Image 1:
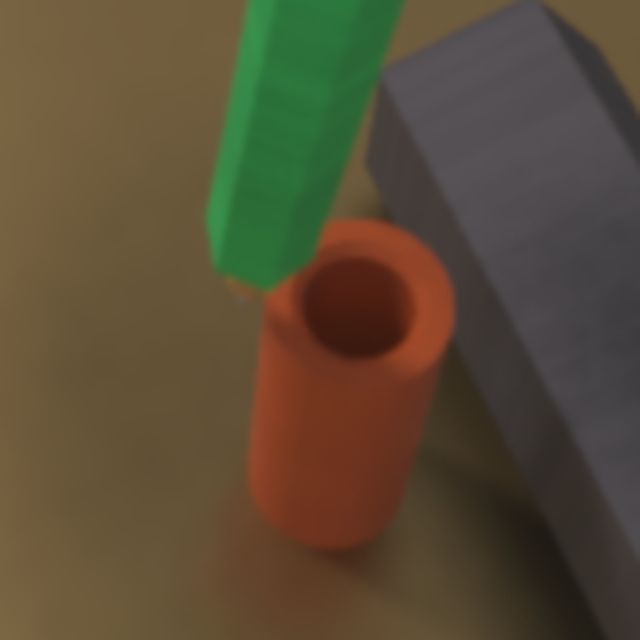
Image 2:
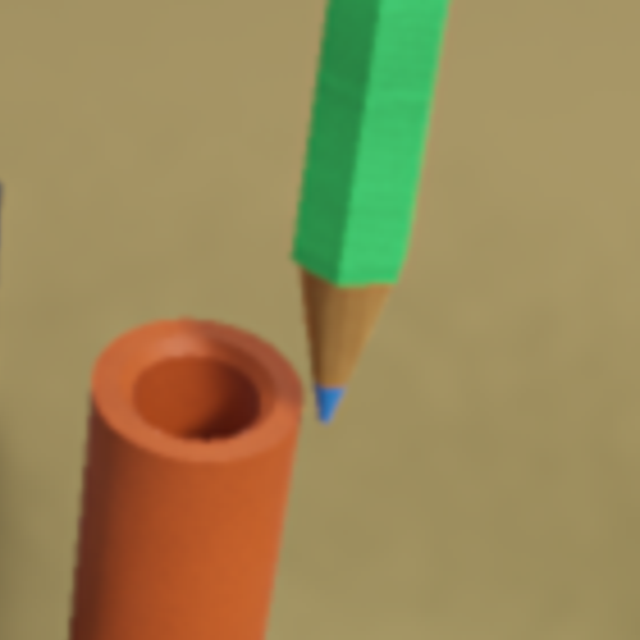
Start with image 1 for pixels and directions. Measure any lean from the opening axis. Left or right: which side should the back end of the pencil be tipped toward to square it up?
Left

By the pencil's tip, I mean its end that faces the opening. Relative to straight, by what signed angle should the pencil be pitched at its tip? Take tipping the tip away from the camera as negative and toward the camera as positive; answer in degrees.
+8°

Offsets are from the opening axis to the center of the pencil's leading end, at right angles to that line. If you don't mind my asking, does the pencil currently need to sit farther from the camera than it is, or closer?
farther

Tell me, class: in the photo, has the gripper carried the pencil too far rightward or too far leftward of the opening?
It has carried it too far leftward.

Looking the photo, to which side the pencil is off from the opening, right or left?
Left

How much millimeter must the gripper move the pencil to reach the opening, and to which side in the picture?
11.8 mm to the right
